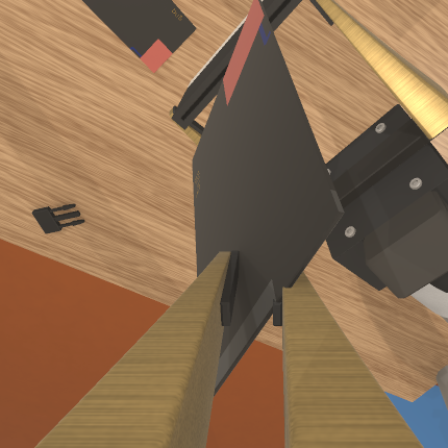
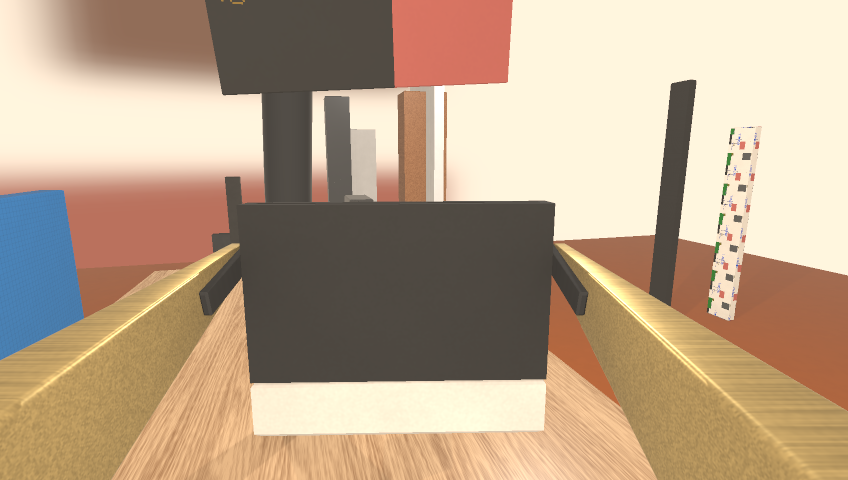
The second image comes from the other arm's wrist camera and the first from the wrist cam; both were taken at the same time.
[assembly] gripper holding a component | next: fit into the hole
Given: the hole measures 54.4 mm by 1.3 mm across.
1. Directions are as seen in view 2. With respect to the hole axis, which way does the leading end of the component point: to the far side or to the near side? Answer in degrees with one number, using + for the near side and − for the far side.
-13
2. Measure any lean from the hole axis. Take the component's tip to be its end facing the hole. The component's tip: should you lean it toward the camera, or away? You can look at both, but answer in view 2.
toward
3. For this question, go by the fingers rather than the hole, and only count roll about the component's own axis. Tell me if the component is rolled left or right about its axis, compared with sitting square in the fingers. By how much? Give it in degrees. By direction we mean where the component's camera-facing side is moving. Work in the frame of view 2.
Left, 25 degrees
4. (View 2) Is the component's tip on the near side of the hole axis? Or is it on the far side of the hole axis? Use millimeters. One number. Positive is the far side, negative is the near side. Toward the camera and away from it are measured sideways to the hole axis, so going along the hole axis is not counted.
0.2
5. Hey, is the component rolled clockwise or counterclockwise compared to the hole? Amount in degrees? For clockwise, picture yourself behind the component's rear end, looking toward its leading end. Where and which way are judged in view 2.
Counterclockwise, 21 degrees
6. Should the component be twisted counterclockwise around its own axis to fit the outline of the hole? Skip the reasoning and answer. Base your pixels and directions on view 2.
No
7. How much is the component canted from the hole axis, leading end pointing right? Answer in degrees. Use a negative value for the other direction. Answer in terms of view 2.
2
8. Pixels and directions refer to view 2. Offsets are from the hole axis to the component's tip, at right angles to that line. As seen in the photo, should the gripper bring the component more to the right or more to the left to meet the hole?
It should bring it more to the right.
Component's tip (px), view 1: (221, 87)
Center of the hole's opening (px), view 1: (233, 62)
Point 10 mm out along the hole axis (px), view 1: (230, 70)
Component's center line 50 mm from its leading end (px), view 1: (237, 194)
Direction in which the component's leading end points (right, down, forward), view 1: [-0.14, -0.71, 0.69]
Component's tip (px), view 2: (380, 88)
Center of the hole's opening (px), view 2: (397, 202)
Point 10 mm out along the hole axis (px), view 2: (396, 149)
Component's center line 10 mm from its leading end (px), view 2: (377, 27)
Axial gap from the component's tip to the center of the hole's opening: 21.1 mm
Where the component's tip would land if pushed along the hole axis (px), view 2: (382, 202)
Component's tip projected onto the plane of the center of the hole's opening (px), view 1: (227, 68)
